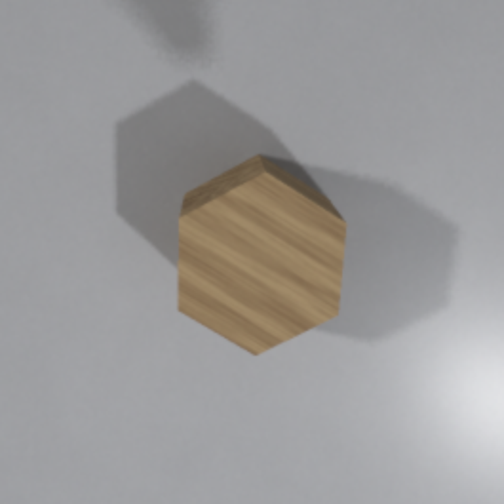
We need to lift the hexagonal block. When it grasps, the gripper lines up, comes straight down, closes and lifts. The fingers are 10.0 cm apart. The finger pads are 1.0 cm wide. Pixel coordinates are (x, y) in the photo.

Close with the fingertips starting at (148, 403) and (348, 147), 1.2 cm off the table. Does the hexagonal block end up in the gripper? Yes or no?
Yes
